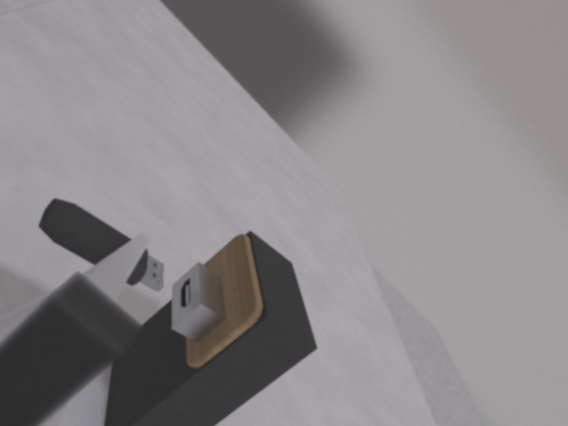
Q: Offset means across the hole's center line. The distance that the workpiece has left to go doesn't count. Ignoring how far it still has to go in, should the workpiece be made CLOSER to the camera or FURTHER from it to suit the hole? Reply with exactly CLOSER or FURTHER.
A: CLOSER

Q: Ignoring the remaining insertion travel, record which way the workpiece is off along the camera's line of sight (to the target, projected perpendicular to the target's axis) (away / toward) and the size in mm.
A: Away, 5.2 mm

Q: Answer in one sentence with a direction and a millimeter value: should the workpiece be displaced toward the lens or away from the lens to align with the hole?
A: It should be displaced 5.2 mm toward the lens.
